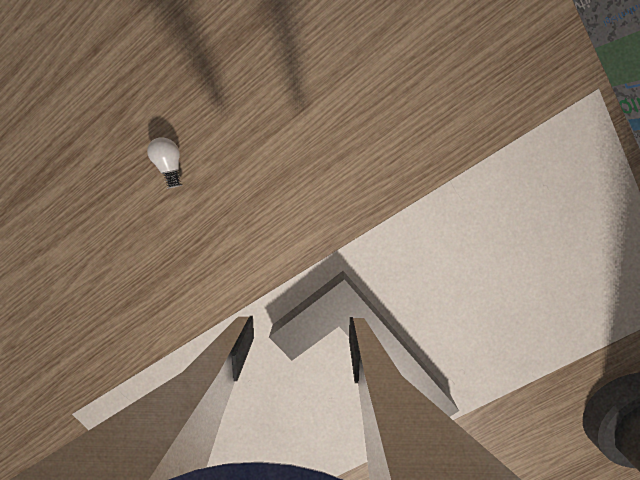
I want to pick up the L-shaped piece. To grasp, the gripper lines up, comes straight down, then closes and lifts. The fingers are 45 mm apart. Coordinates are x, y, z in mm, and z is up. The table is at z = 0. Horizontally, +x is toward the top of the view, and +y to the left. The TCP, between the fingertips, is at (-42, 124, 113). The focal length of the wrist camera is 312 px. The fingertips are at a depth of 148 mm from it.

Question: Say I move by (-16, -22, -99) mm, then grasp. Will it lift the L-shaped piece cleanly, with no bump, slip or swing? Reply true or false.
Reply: false
